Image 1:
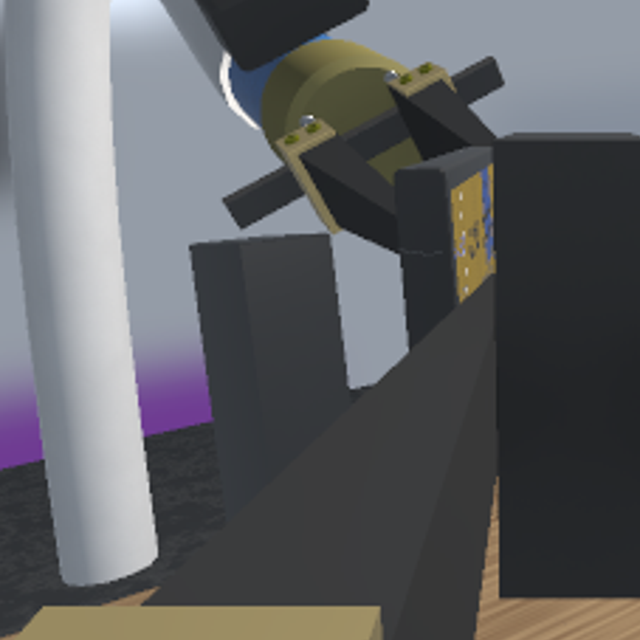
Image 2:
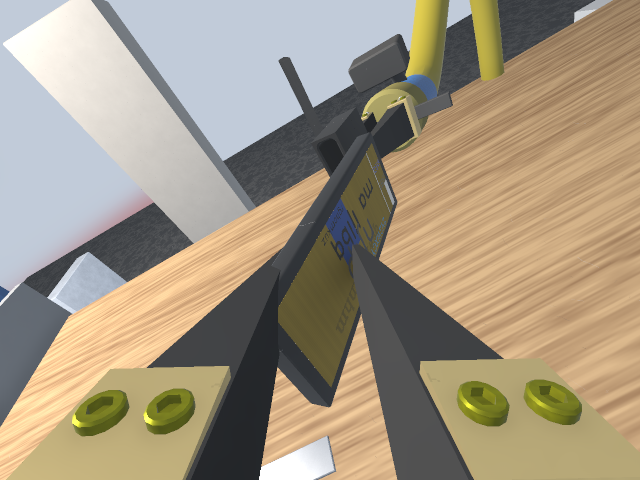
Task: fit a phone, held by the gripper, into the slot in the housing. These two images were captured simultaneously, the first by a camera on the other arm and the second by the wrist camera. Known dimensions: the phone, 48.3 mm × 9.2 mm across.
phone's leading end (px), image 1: (429, 305)
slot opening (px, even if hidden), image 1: (572, 301)
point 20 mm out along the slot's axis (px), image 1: (572, 279)
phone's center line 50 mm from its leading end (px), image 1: (463, 258)
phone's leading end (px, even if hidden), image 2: (378, 171)
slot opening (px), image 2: (343, 177)
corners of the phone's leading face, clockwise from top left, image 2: (357, 137), (370, 132), (397, 202), (385, 205)
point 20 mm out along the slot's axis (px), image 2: (333, 194)
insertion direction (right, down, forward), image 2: [0.36, -0.64, 0.67]
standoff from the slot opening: 4.2 mm
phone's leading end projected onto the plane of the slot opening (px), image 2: (379, 168)
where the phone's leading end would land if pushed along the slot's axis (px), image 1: (425, 310)
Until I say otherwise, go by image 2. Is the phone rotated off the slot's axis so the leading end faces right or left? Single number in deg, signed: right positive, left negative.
-0.3
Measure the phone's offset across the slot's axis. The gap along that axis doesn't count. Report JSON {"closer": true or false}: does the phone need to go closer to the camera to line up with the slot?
{"closer": false}
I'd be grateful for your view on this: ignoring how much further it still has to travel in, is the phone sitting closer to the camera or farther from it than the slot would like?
closer
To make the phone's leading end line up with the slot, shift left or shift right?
left
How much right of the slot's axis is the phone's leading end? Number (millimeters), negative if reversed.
17.1
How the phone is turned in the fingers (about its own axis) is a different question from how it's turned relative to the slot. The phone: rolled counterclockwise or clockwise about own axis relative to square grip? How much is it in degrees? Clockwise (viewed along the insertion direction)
counterclockwise, 26.6 degrees
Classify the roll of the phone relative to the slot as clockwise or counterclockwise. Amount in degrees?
clockwise, 3.0 degrees
